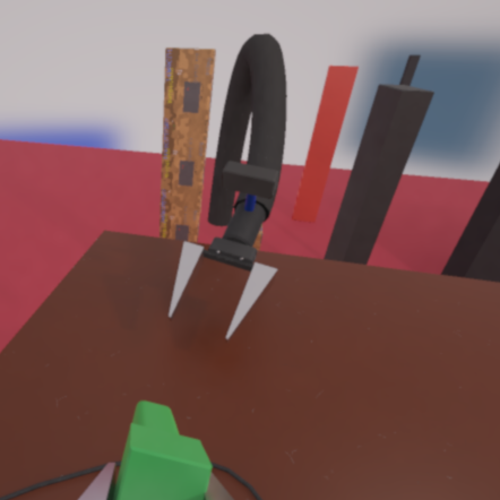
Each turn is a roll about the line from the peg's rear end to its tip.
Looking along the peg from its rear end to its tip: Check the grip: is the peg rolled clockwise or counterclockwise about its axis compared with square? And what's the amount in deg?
Clockwise, 14 degrees
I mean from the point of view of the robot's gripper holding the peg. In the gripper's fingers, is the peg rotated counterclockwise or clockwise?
Clockwise
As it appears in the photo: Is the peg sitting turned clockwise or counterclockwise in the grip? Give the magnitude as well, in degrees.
Clockwise, 14 degrees
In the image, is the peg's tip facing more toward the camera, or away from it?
Away
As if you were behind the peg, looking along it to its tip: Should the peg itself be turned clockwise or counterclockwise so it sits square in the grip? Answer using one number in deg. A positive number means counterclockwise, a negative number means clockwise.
14
